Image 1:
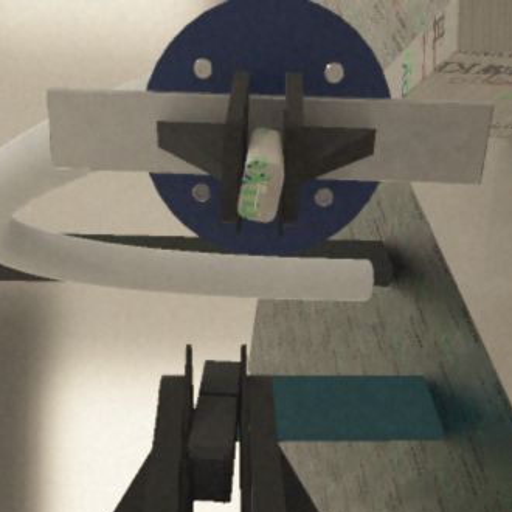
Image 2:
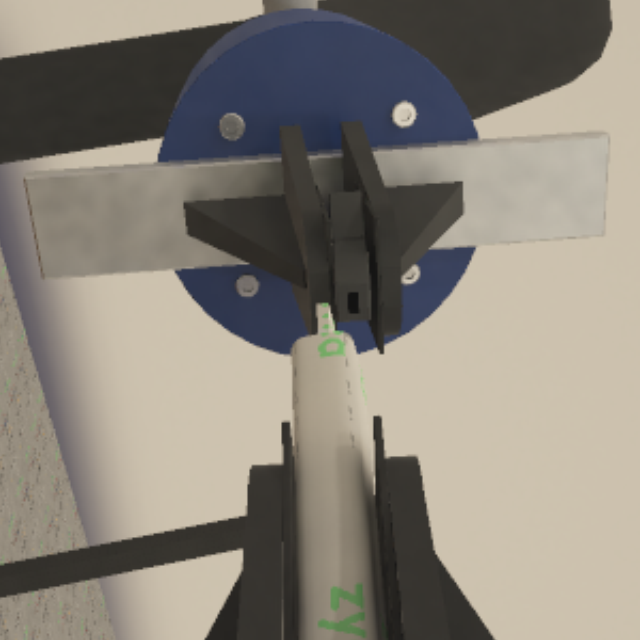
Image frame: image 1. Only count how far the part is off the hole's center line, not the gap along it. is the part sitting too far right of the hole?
yes
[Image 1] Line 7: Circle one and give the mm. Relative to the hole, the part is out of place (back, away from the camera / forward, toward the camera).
Forward, toward the camera, 19.9 mm
